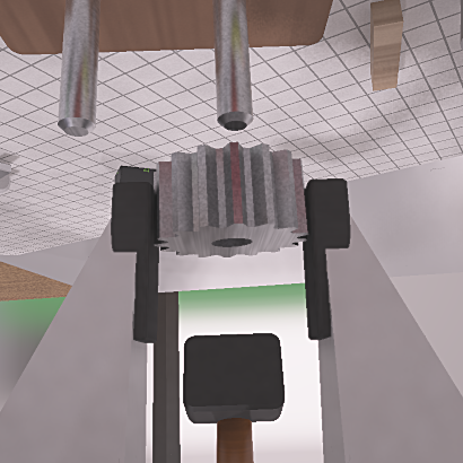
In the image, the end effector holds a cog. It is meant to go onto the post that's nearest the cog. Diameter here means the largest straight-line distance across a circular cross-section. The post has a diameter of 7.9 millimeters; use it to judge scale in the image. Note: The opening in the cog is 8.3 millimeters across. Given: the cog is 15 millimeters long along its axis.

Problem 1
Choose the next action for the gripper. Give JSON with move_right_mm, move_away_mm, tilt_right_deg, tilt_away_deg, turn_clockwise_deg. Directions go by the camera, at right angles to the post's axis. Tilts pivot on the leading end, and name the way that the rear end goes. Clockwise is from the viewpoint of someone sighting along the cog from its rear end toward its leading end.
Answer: {"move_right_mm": 2.0, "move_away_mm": 0.4, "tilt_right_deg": 0, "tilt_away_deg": -1, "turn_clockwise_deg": 0}

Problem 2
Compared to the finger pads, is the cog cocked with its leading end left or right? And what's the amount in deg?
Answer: 2.0° left
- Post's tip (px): (235, 125)
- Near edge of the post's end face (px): (235, 120)
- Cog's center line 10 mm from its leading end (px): (230, 217)
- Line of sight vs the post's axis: 63.9°
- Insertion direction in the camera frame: [-0.04, -0.95, 0.31]
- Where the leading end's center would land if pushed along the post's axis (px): (226, 125)
